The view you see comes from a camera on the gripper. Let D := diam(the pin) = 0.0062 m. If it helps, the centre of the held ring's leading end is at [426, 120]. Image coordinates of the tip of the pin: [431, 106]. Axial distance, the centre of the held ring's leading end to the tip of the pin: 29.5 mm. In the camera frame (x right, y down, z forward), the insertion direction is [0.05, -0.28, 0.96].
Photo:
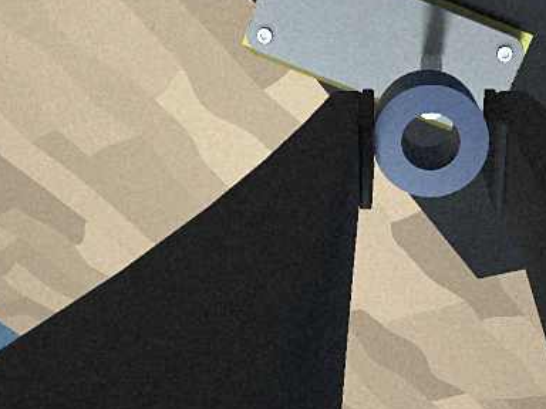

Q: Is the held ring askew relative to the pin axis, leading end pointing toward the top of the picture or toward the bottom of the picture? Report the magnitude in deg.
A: down, 1 degree
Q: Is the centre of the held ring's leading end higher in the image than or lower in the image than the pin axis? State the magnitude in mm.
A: higher, 4.5 mm
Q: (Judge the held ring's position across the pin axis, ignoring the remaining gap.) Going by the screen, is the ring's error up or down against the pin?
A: The error is up on the screen.
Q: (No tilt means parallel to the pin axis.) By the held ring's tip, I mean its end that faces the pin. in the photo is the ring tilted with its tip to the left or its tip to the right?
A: left
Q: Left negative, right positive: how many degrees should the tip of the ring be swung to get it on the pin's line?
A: 3°
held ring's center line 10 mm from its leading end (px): [429, 134]
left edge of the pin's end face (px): [417, 105]
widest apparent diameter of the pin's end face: 28 px
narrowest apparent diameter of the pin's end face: 27 px
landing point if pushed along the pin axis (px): [427, 86]
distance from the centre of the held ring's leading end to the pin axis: 4.6 mm
